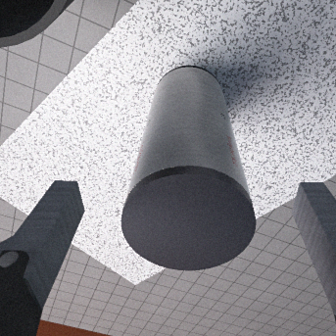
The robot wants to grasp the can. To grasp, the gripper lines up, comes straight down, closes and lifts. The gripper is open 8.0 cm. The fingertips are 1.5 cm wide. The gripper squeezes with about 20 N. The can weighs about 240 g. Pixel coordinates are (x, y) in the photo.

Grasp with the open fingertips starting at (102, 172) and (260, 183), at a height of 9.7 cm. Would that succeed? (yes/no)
yes
